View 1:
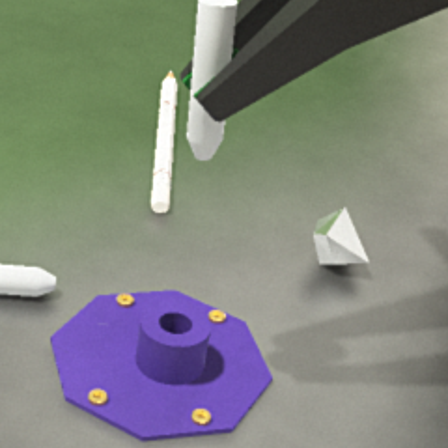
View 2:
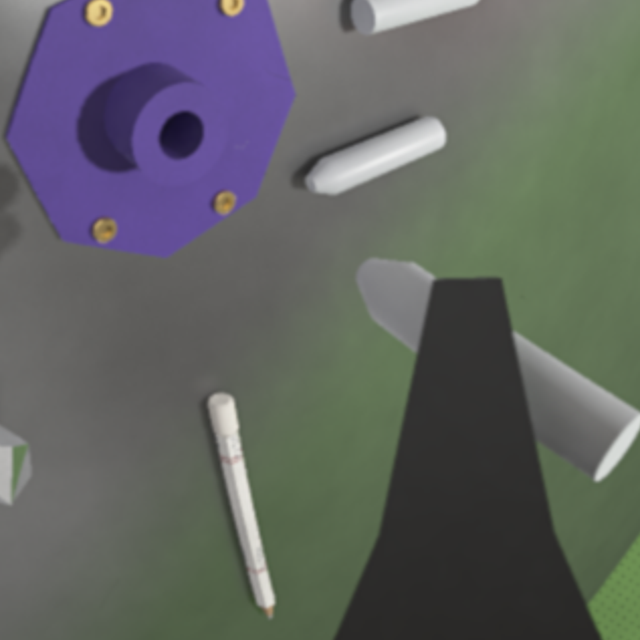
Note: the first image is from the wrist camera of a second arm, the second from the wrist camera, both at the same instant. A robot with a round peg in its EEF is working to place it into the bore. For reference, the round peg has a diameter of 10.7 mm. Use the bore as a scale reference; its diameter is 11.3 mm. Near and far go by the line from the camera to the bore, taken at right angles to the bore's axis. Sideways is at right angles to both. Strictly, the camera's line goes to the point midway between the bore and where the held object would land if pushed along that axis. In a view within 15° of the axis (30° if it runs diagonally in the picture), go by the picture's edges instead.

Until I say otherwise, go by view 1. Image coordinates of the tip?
(202, 157)
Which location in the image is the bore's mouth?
(175, 323)
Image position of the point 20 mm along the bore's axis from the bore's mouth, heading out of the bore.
(182, 275)
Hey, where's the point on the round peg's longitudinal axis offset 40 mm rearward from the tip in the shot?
(215, 26)
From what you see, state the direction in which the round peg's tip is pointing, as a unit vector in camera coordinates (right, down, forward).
[-0.05, 0.89, 0.46]
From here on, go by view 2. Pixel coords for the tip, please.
(367, 271)
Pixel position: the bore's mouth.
(181, 135)
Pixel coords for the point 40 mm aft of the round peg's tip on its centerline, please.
(574, 418)
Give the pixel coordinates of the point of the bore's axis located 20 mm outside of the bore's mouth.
(226, 168)
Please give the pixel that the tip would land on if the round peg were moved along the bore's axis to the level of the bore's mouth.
(178, 136)
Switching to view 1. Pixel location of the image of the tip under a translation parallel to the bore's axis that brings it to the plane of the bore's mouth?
(177, 323)
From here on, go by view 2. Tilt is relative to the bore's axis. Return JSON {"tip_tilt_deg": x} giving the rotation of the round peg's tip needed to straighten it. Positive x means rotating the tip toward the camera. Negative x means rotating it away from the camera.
{"tip_tilt_deg": -7}
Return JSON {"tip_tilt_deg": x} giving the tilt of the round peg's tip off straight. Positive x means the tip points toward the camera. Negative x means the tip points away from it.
{"tip_tilt_deg": 7}
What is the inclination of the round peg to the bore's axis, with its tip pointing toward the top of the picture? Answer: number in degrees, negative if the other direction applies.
3
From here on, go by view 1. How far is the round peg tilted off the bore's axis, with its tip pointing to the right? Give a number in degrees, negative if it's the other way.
3
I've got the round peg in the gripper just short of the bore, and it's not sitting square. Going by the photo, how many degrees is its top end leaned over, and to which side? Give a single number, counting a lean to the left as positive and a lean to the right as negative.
3°
